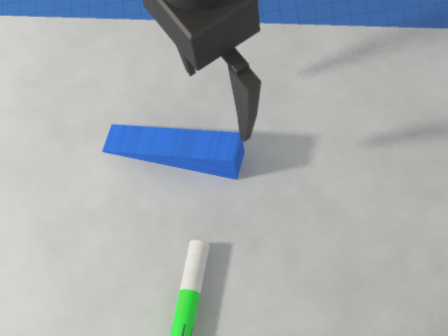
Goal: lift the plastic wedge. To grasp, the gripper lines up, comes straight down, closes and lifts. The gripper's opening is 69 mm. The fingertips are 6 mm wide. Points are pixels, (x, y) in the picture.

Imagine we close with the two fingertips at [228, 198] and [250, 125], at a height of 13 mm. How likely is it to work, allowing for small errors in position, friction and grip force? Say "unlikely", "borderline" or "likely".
borderline
